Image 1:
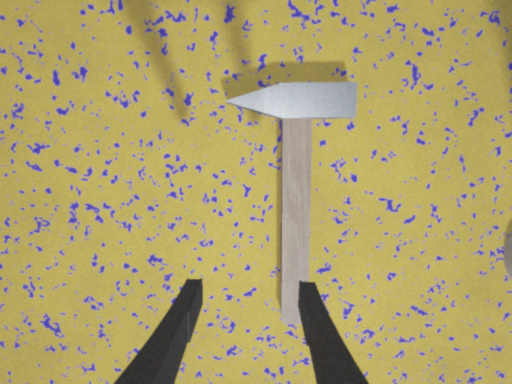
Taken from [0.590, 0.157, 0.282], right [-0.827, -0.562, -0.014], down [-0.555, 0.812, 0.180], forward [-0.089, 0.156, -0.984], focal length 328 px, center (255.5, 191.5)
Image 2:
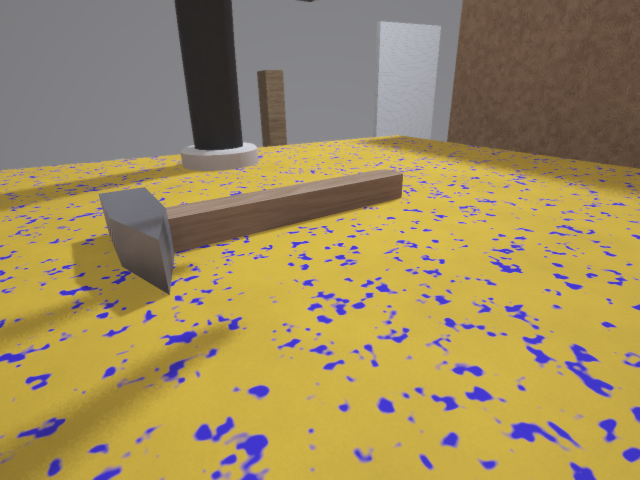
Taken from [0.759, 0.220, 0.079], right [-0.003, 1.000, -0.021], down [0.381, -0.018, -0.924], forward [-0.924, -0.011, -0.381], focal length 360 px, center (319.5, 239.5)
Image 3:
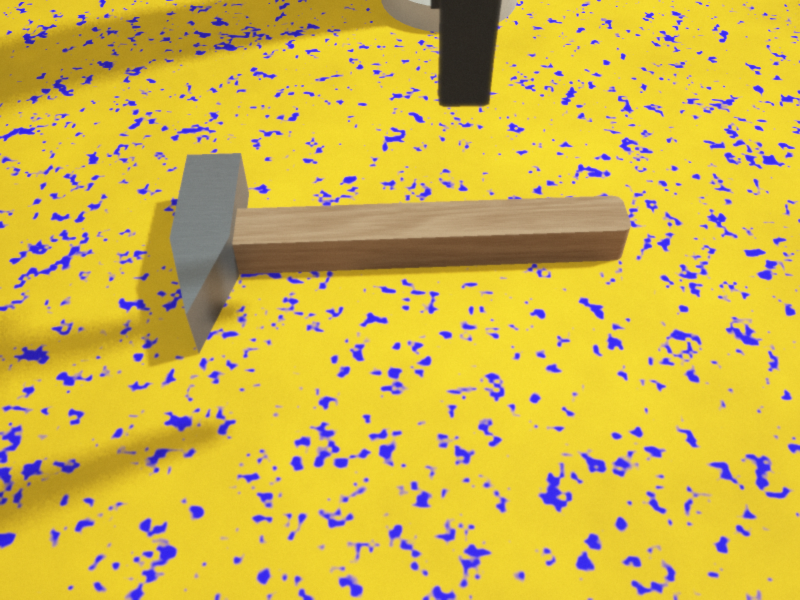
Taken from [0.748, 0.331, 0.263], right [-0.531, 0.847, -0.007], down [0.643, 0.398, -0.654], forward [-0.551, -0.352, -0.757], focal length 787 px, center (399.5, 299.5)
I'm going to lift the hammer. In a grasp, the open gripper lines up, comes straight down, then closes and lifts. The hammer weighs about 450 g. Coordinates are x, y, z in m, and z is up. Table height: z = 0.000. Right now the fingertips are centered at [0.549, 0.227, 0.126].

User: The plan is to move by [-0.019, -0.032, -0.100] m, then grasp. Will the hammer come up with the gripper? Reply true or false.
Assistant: false

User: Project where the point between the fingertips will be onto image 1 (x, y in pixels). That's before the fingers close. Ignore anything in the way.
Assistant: [296, 214]

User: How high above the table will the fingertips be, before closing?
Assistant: 0.026 m
